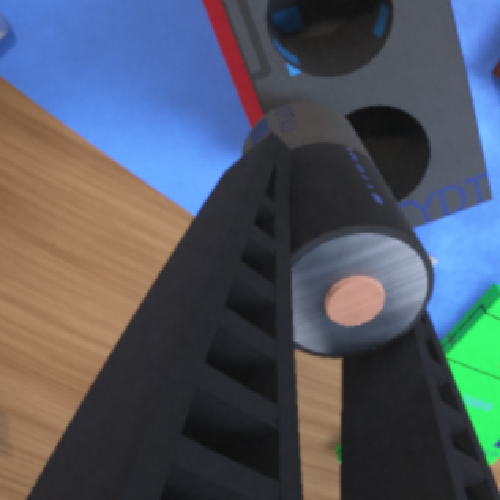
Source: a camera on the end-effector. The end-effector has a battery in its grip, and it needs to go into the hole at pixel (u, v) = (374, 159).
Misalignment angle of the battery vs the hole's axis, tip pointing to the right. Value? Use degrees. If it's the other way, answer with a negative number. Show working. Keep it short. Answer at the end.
Tip at (300, 155)
50 mm back along its center line: (354, 298)
If it were straight, that would be at (337, 299)
The difference has a component of 15.6 px to the right
At about 6.64 px/mm, that's 15.6 / 6.64 = 2.3 mm
Its back end leans asin(2.3 / 50) = 3° that way, so its tip points to the left
Answer: -3
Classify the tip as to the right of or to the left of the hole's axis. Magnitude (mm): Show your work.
Tip at (300, 155), hole at (374, 159)
Gap along the axis ≈ 1.6 mm
Pushed straight in, it lands at (299, 152)
Its miss has a component of 67.9 px to the left
Scale that way ≈ 4.44 px/mm
Offset = 67.9 / 4.44 = 15.3 mm
Answer: Left, 15.3 mm
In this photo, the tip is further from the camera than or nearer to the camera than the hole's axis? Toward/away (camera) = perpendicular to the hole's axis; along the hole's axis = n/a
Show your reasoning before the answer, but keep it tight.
Tip at (300, 155), hole at (374, 159)
Gap along the axis ≈ 1.6 mm
Pushed straight in, it lands at (299, 152)
Its miss has a component of 32.9 px nearer to the camera
Scale that way ≈ 3.94 px/mm
Offset = 32.9 / 3.94 = 8.4 mm
Answer: Nearer
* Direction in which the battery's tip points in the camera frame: [-0.23, -0.43, 0.87]
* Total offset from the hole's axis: 17.4 mm
